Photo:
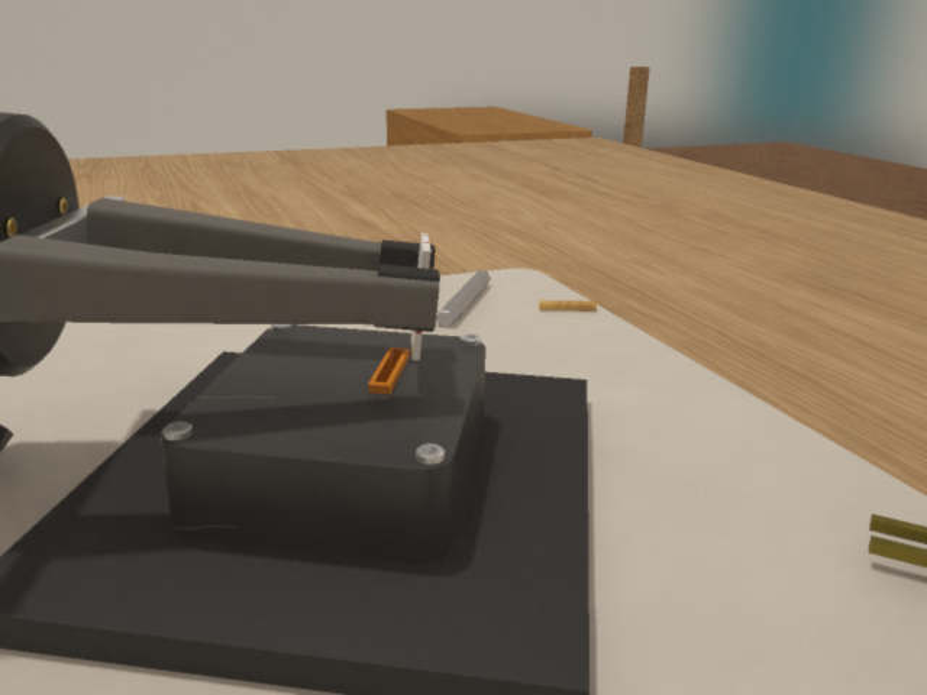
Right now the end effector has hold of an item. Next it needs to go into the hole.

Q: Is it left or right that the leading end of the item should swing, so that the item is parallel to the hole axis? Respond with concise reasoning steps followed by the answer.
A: Leading end at (415, 346)
30 mm back along its center line: (425, 248)
If it were straight, that would be at (415, 249)
The difference has a component of 9.8 px right
At about 3.49 px/mm, that's 9.8 / 3.49 = 2.8 mm
Its rear end leans asin(2.8 / 30) = 5° that way, so its leading end points left
Answer: right

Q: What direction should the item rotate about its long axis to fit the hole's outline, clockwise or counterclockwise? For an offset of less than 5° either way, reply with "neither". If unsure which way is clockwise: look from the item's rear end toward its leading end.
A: clockwise

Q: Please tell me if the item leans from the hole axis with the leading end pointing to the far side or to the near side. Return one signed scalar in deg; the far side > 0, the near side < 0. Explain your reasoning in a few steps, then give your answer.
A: If it were straight, the item would be seen about 68° from end-on
It's seen about 71° from end-on
Its rear end leans 71 - 68 = 3° to the far side, so its leading end points to the near side
Answer: -3

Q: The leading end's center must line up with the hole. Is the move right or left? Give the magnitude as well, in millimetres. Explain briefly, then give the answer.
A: Leading end at (415, 346), hole at (389, 365)
Gap along the axis ≈ 6.4 mm
Pushed straight in, it lands at (415, 366)
Its miss has a component of 25.3 px right
Scale that way ≈ 3.32 px/mm
Offset = 25.3 / 3.32 = 7.6 mm
Answer: 7.6 mm left

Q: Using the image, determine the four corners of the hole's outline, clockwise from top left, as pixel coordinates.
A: (392, 348), (404, 349), (386, 382), (373, 381)

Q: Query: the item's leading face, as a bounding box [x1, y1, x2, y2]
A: [411, 334, 419, 360]

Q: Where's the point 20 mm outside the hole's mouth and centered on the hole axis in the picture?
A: (389, 302)

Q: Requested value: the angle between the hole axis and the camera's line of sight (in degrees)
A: 67

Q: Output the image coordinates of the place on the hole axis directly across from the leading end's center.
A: (389, 345)
